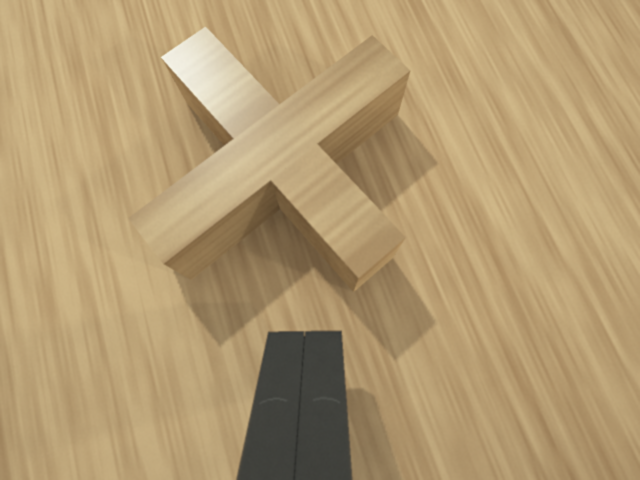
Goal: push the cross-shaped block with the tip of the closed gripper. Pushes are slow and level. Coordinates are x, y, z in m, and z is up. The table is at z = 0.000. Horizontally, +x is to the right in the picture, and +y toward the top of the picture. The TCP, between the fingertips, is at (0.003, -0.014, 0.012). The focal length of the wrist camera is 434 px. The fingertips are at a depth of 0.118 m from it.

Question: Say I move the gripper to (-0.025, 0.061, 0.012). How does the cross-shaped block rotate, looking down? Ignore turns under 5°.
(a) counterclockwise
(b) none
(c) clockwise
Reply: c

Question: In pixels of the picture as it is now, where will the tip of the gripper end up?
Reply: (220, 115)

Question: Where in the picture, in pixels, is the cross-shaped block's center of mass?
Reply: (279, 160)

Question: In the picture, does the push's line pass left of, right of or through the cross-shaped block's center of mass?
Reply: Left of it

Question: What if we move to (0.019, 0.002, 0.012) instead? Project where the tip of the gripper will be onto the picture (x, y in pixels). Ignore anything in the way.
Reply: (363, 300)
